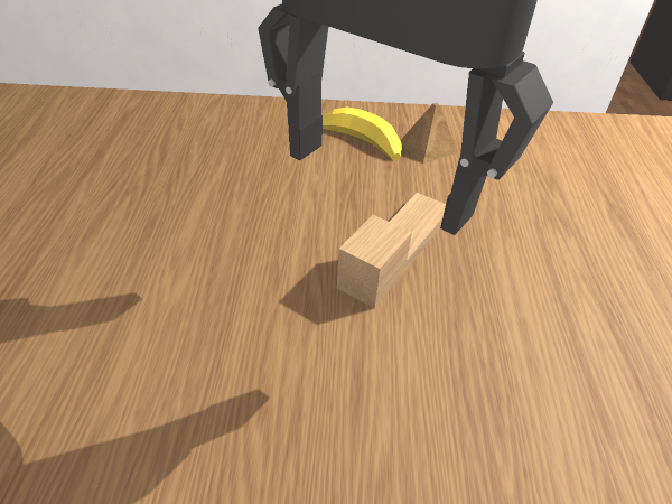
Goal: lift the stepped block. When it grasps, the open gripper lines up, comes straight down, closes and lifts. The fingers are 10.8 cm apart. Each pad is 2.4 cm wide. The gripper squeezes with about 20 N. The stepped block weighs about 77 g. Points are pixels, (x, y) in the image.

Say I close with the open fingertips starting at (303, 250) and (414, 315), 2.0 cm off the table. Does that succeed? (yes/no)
yes
